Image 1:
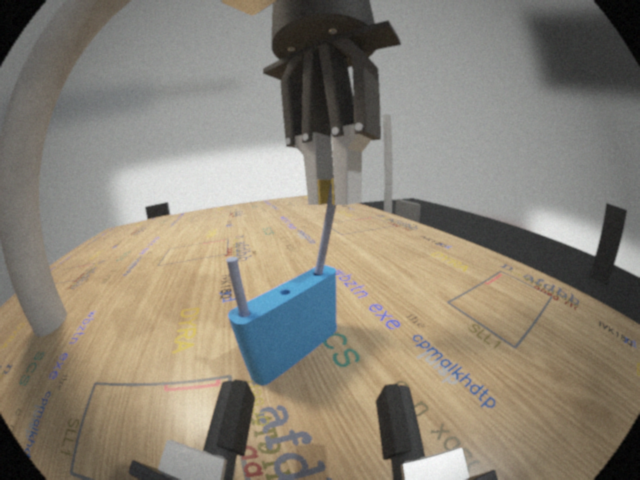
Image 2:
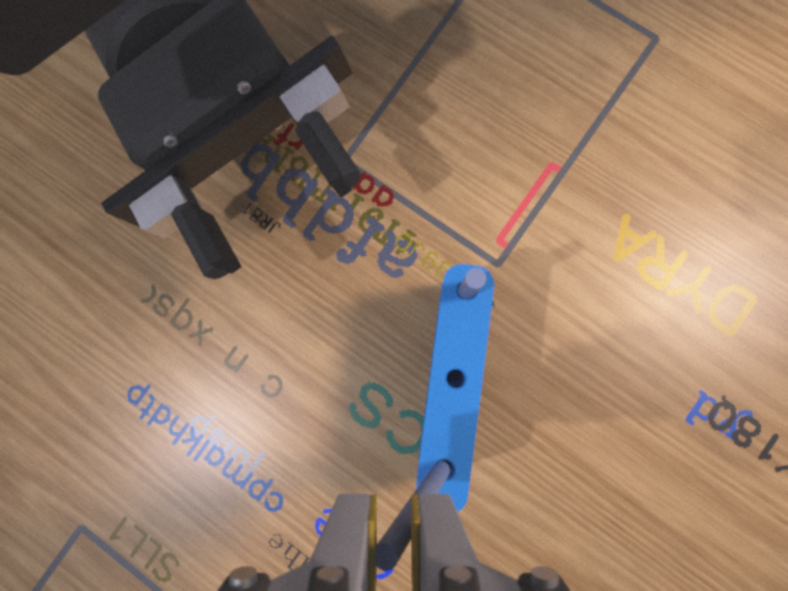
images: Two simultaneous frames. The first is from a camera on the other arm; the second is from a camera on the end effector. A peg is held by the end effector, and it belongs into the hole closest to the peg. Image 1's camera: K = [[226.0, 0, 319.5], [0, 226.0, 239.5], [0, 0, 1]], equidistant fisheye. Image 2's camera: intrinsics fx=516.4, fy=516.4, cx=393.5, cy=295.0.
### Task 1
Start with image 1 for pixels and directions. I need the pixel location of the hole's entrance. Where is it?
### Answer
(318, 273)
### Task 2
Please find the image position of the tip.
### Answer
(318, 272)
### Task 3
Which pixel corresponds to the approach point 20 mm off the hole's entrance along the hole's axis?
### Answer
(316, 249)
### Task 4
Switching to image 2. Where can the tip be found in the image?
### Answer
(441, 469)
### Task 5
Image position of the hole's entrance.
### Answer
(444, 470)
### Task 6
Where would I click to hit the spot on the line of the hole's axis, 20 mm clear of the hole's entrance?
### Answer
(445, 485)
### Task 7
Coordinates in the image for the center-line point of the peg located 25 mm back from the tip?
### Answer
(425, 493)
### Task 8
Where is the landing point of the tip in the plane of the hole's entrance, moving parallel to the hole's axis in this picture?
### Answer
(441, 468)
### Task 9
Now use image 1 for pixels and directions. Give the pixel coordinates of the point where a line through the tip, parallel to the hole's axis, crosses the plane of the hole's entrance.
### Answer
(318, 274)
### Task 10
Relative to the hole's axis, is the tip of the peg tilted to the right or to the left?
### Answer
left
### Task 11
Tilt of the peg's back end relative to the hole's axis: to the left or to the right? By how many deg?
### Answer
right, 12 degrees
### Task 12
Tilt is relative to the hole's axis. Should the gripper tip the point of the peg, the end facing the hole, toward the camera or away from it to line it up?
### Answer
Toward the camera
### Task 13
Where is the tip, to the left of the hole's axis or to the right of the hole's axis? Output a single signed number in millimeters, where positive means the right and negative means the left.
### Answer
1
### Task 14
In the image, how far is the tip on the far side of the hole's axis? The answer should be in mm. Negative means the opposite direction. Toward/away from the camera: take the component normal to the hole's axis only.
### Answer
-1
